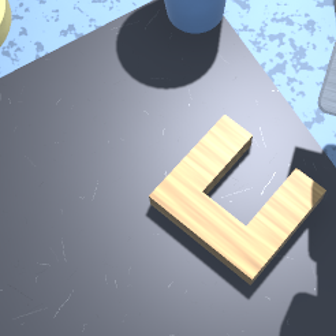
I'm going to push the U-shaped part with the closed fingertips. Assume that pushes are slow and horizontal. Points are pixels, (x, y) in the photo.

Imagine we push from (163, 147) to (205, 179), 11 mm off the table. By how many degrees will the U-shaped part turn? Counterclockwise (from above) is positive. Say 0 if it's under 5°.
0
